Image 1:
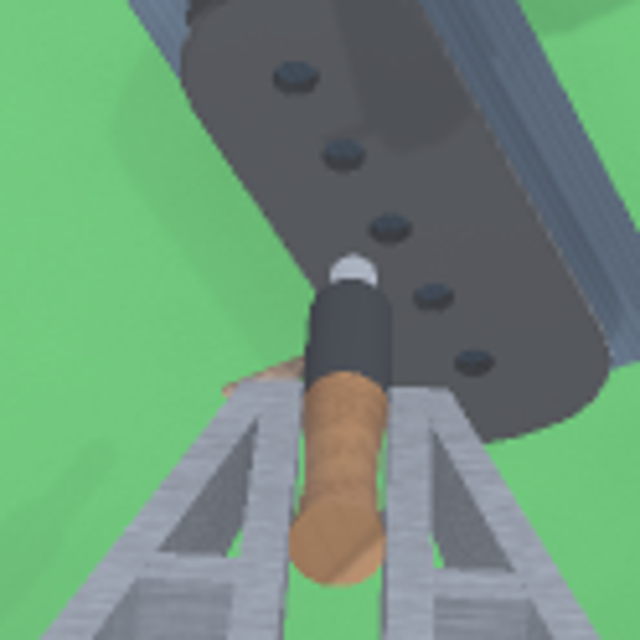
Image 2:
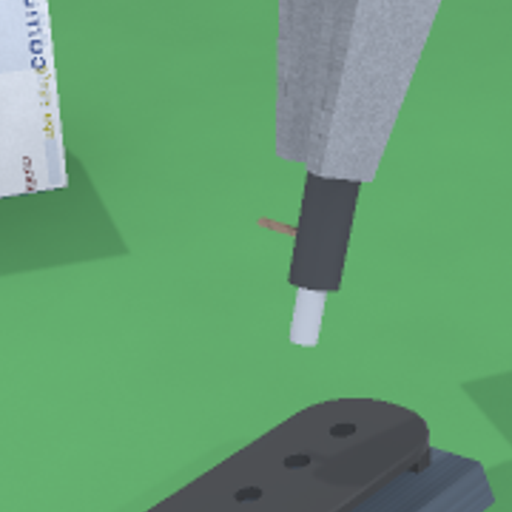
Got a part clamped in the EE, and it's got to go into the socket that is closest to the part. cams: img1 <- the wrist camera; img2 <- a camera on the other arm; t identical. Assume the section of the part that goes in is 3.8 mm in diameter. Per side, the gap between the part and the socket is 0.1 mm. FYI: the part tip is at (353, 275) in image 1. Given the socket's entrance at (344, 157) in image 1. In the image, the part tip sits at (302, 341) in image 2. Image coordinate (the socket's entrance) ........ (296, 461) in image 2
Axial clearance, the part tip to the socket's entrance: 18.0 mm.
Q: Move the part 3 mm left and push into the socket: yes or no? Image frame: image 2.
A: No. Tilt the part's back end 17° left and 9° closer to the camera, pivoting on its tip. Then make that move, and guide it straight in.
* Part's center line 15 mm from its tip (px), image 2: (324, 226)
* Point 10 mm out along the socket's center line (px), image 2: (289, 399)
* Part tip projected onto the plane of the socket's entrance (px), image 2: (315, 457)
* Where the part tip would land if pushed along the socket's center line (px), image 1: (349, 135)
